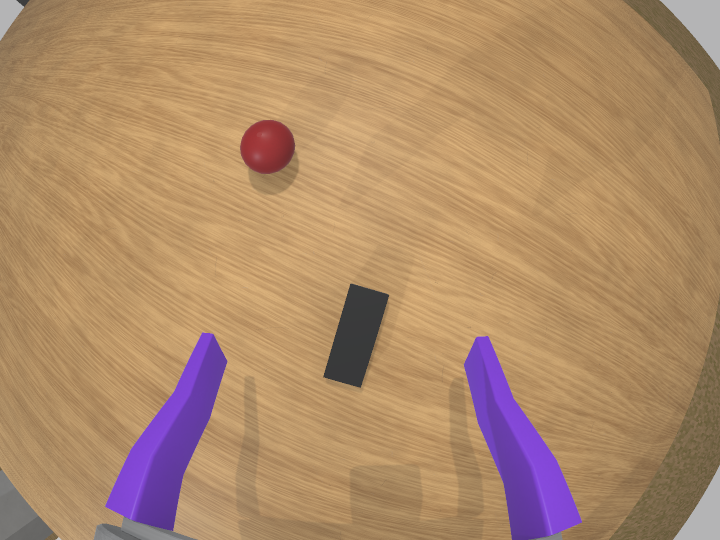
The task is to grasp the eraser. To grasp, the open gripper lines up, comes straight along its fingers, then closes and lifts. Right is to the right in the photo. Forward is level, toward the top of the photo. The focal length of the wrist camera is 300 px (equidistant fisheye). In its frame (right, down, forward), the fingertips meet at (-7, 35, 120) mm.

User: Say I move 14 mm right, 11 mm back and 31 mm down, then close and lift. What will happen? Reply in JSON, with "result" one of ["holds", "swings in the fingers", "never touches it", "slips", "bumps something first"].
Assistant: {"result": "holds"}

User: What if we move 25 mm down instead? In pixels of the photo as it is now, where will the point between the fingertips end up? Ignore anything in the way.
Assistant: (345, 342)

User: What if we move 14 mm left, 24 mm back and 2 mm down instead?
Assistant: (312, 405)

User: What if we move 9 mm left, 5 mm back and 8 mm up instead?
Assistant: (318, 371)
